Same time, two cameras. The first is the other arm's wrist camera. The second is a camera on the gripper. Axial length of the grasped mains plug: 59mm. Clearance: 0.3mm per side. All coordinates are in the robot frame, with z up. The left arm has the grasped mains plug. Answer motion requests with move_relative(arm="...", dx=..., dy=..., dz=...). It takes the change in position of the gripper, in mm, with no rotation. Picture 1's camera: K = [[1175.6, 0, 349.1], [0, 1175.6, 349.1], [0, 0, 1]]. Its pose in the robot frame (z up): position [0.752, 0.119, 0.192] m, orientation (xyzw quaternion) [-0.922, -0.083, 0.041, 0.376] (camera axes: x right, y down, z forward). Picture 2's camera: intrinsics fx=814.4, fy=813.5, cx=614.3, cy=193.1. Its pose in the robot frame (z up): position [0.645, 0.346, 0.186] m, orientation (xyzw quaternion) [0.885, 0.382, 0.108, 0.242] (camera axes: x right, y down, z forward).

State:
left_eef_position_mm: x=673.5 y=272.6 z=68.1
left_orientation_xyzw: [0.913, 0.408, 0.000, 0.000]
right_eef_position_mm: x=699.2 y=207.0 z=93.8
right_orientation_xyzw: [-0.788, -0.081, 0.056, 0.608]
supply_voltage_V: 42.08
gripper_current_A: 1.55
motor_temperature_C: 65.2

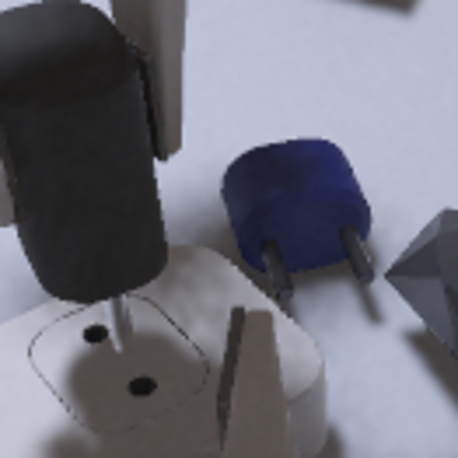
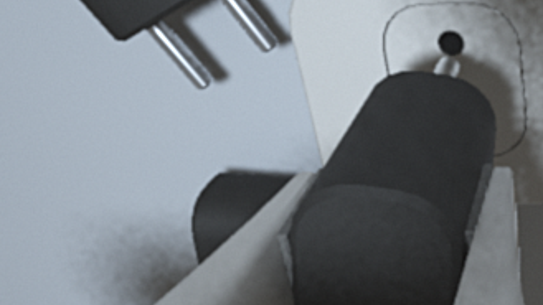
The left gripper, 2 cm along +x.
move_relative(arm="left", dx=20.0, dy=0.0, dz=0.0)
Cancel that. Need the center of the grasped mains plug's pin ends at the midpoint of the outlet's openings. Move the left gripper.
move_relative(arm="left", dx=0.0, dy=0.0, dz=-12.6)
